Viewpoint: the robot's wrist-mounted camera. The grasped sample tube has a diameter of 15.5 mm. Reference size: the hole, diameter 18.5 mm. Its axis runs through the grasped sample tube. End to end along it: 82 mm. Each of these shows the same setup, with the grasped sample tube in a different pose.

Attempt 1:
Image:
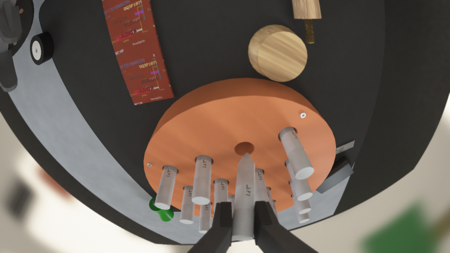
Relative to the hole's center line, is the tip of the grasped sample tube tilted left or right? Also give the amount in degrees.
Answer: 8° right
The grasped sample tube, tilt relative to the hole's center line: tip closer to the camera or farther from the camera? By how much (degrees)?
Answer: 2° farther
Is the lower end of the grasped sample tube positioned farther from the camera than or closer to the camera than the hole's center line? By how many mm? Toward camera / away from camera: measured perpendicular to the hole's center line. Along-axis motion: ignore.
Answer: 6.5 mm farther
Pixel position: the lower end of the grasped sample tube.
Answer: (246, 154)

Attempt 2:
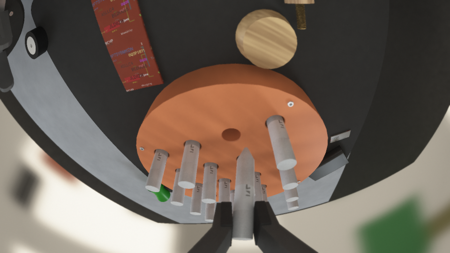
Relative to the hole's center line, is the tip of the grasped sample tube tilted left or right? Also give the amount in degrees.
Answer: 6° right
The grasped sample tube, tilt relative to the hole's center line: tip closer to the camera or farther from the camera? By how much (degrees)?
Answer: 1° farther
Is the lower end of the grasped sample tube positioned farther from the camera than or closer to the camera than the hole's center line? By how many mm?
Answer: 6.8 mm farther
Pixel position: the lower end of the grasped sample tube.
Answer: (246, 148)

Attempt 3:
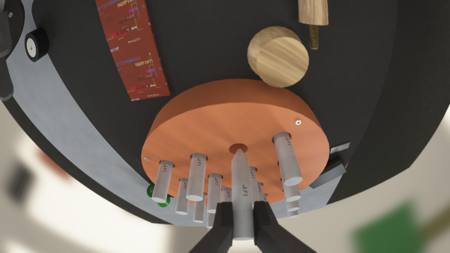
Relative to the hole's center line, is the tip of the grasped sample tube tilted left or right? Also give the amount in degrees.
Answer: 1° right
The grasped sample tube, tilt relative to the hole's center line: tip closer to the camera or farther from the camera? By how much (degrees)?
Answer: 2° farther
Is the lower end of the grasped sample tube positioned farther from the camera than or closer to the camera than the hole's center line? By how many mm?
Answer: 3.5 mm closer
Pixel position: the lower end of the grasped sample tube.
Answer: (239, 149)

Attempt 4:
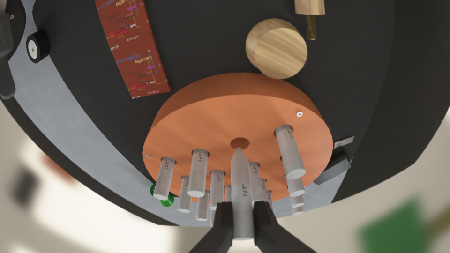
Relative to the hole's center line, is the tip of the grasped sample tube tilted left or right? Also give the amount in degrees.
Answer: 0°
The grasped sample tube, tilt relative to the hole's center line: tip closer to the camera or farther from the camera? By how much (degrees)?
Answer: 0°
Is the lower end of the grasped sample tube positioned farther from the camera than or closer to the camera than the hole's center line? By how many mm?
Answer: 0.5 mm closer
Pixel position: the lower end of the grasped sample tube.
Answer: (238, 148)

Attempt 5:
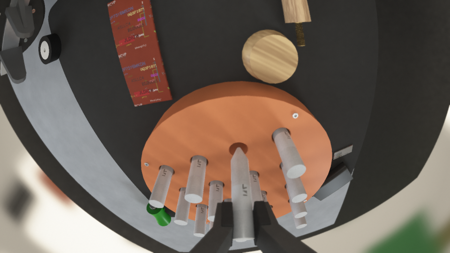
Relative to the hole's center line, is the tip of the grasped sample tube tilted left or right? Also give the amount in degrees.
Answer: 2° right
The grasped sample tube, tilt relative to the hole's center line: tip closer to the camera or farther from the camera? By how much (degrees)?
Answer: 11° closer
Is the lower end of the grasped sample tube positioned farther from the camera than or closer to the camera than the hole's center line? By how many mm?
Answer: 4.4 mm closer
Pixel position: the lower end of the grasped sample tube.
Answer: (238, 148)

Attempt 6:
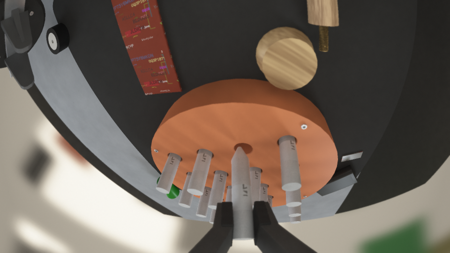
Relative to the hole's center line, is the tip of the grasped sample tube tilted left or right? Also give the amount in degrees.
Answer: 8° left
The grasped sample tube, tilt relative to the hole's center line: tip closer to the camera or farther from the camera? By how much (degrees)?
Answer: 0°
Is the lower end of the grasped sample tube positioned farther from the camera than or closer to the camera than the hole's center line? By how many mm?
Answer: 7.3 mm closer
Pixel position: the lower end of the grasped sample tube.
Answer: (239, 147)
